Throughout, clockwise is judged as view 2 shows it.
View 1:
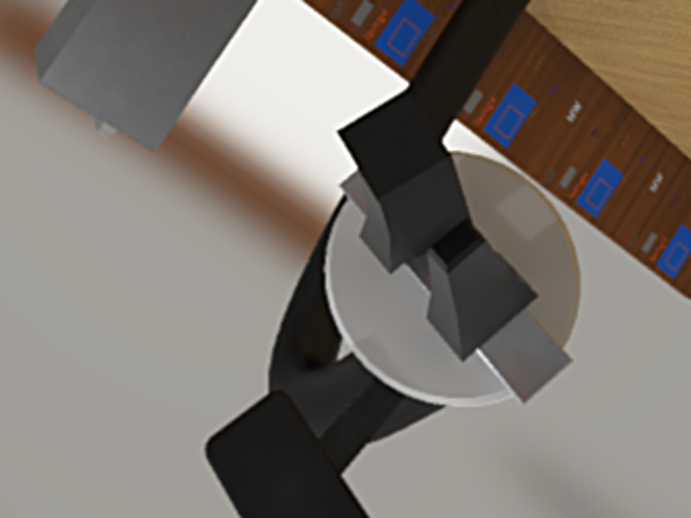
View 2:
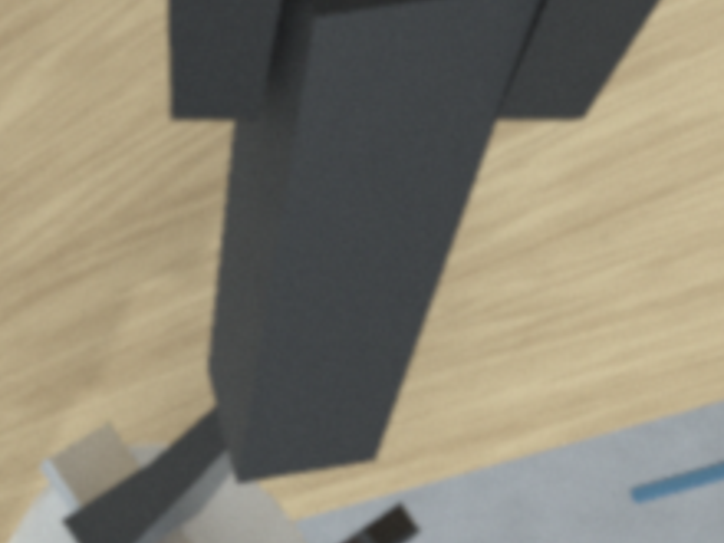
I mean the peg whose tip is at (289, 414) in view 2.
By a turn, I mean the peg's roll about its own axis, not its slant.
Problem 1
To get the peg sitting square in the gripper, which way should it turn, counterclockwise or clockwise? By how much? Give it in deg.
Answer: 10° clockwise
